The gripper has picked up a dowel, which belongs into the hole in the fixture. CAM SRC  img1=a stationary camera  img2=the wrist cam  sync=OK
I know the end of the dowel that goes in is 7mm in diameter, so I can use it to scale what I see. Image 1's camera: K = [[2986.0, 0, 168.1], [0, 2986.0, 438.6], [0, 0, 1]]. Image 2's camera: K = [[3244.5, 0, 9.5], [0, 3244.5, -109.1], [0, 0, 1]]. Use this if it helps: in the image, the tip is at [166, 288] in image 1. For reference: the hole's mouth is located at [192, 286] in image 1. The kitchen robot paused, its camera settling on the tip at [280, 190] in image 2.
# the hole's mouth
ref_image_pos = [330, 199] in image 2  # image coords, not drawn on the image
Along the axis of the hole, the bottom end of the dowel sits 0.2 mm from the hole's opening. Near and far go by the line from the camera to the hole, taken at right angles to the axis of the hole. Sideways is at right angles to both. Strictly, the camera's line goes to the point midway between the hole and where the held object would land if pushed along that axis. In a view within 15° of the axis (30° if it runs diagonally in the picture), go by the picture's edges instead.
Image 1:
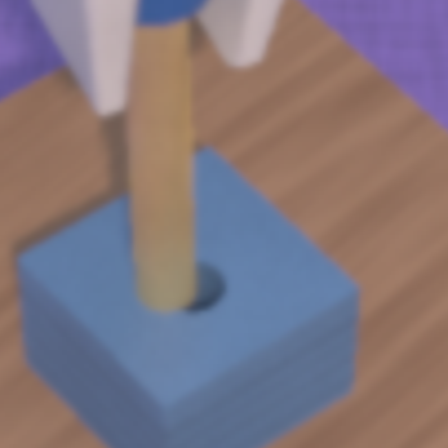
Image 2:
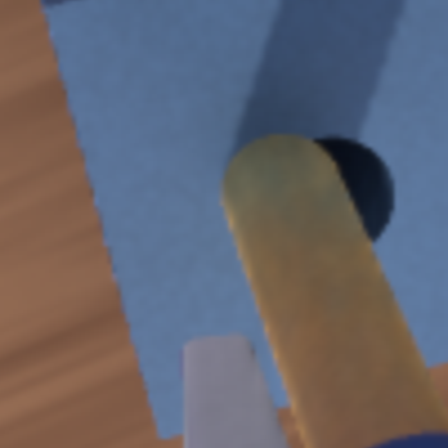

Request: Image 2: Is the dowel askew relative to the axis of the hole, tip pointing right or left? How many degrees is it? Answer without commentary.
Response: right, 1 degree
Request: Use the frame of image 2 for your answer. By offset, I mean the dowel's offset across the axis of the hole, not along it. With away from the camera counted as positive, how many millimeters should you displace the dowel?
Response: 1.9 mm
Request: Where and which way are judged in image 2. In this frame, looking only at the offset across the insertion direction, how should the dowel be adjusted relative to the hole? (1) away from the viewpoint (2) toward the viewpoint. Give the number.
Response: 1
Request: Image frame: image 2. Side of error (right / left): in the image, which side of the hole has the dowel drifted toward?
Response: Left
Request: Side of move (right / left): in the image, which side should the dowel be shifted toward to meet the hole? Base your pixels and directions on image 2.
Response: Right
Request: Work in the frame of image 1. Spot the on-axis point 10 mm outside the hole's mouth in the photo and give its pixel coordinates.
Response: [192, 228]
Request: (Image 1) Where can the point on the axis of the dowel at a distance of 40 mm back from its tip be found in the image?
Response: [155, 38]
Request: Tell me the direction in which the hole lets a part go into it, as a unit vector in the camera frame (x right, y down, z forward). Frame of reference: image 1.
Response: [0.00, 0.60, 0.80]
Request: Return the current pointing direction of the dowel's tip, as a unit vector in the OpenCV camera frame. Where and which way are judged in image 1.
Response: [0.03, 0.60, 0.80]
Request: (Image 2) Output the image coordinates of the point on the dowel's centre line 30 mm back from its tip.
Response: [363, 399]
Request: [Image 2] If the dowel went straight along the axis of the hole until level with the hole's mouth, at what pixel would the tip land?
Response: [280, 189]
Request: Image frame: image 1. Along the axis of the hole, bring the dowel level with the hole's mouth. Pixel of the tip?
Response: [166, 289]
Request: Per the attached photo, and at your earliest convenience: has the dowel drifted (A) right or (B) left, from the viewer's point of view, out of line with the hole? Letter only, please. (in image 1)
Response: B
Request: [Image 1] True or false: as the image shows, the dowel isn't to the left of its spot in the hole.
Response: False
